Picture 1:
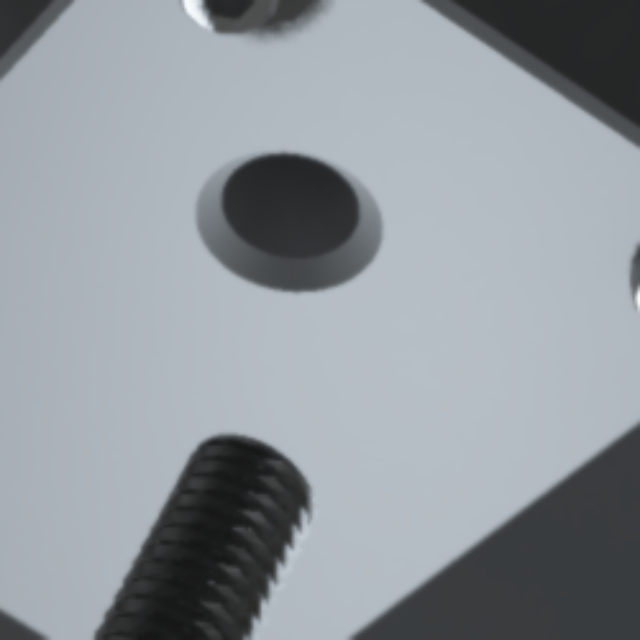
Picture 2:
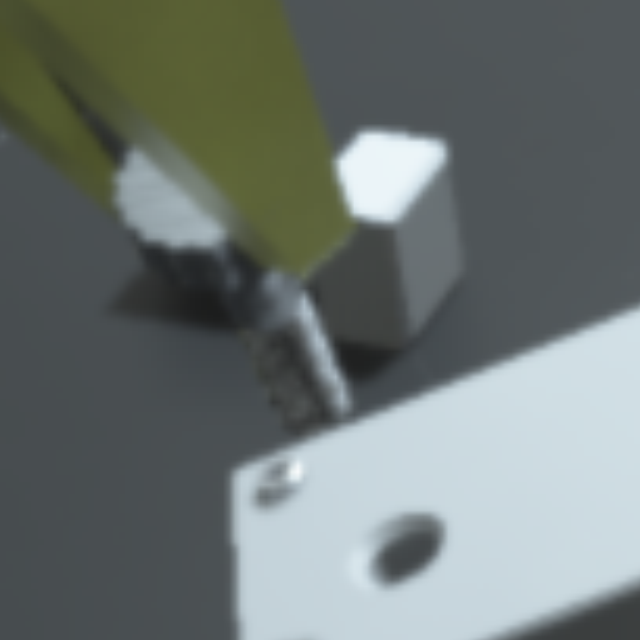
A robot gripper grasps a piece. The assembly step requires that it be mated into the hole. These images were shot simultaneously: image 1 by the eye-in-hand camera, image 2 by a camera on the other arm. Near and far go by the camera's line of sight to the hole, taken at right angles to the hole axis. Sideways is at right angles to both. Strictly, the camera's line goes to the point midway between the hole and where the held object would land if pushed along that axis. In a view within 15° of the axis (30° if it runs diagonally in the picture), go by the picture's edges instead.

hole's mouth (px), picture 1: (288, 222)
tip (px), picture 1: (254, 482)
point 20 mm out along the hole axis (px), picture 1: (253, 552)
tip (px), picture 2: (314, 411)
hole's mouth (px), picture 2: (397, 550)
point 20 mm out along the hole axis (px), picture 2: (289, 377)
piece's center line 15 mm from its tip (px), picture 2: (259, 286)
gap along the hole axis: 16 mm
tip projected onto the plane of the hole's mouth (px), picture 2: (400, 549)
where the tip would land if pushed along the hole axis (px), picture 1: (282, 224)
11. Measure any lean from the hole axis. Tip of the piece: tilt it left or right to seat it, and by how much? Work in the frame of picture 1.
Left by 16°
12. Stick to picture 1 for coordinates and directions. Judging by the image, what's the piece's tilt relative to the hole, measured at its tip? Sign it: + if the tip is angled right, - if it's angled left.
16°
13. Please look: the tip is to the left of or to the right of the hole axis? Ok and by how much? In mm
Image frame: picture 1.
0 mm
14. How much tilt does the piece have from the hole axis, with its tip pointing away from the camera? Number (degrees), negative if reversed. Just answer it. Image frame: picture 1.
-1
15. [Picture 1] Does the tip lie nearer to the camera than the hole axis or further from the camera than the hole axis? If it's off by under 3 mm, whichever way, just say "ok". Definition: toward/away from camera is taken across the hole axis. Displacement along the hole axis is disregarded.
ok
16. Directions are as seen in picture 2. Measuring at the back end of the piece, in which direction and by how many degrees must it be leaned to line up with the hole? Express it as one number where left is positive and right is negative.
+6°
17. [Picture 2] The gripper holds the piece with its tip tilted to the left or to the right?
The tip is tilted to the left.
